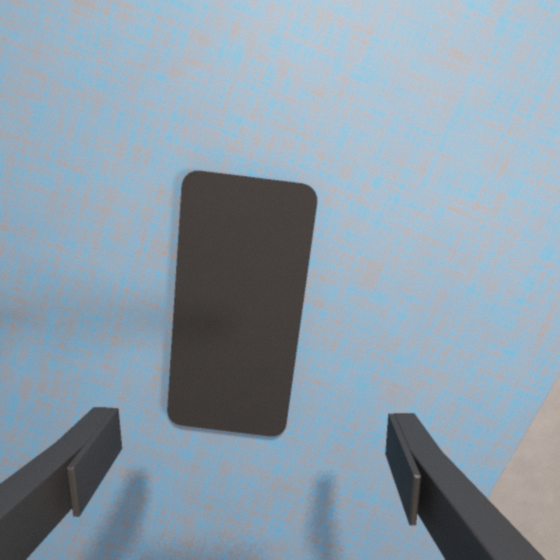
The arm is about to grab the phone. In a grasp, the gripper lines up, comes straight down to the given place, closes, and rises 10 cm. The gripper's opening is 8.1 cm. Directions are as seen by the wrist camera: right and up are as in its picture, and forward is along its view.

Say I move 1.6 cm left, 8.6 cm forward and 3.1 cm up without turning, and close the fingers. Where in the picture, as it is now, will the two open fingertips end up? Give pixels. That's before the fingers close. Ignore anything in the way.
(152, 308) and (311, 311)

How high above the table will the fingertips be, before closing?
1.2 cm

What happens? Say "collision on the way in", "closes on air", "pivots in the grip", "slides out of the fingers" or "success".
closes on air
